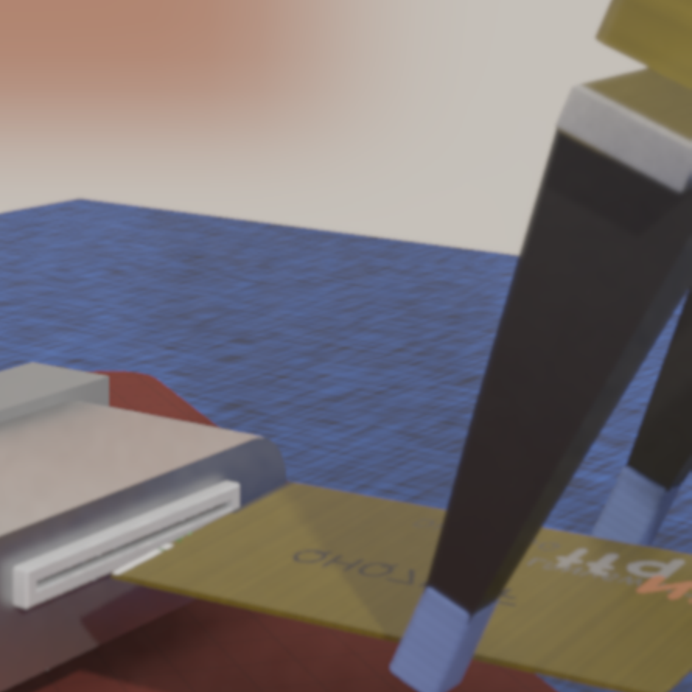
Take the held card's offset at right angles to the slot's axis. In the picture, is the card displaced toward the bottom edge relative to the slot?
No
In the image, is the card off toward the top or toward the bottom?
Top
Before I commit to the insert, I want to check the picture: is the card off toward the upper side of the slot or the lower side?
It's off toward the upper side in the picture.
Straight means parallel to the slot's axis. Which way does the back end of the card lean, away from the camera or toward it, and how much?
Away from the camera, 2 degrees.
